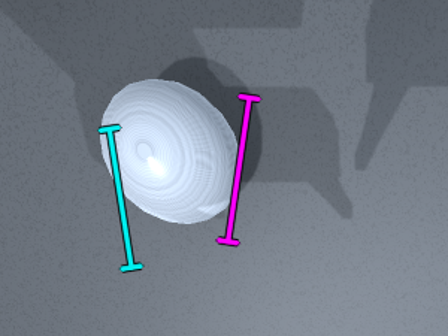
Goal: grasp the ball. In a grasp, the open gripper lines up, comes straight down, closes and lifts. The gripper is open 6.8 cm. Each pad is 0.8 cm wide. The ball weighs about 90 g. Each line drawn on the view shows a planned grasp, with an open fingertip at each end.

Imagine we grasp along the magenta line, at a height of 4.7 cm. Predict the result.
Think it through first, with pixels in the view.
Open fingertips: (227, 241) and (249, 97)
Way in: clear.
Between the pads: nothing. They close 0.3 cm to the side of it.
Answer: The fingers miss it, and close on air.
